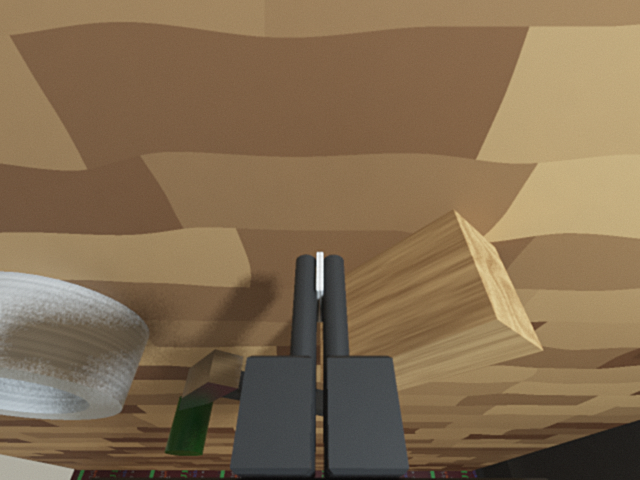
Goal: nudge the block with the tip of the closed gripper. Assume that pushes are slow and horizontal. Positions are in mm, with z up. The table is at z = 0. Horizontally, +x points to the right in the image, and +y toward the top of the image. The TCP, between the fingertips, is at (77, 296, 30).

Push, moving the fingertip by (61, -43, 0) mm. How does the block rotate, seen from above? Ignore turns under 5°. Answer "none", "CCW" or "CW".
CW
